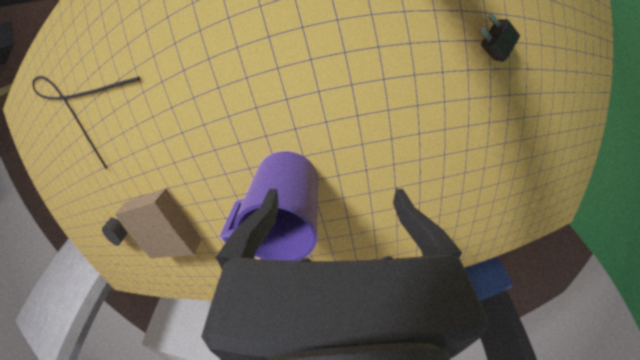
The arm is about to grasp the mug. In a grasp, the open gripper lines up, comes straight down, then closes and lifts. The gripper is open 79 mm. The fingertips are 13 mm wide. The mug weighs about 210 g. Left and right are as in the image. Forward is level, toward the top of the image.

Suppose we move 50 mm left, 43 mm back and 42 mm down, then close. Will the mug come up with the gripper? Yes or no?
Yes

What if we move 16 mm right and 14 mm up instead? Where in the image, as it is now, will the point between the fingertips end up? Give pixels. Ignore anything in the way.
[363, 210]

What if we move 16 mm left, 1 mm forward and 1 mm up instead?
[312, 196]
